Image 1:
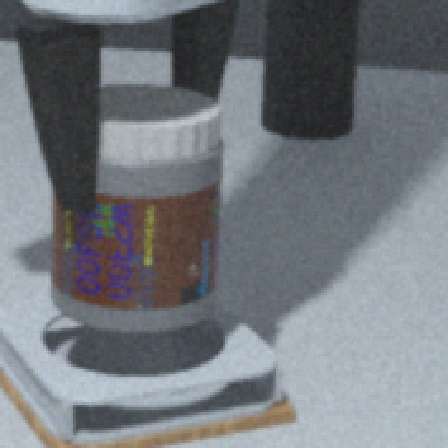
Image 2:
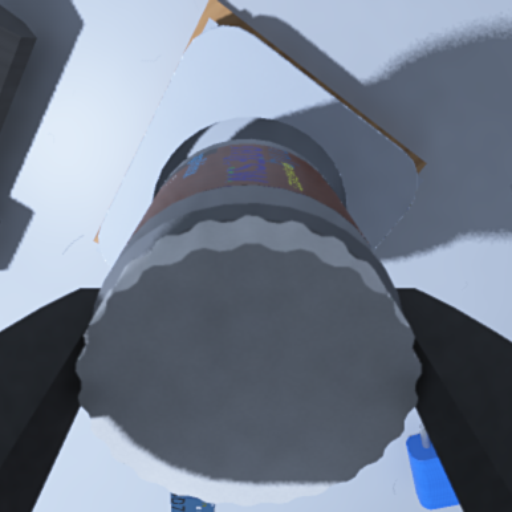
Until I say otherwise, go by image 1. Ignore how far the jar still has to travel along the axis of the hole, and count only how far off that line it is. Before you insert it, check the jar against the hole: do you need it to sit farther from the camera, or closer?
Farther
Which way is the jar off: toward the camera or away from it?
Toward the camera, 1.0 mm.
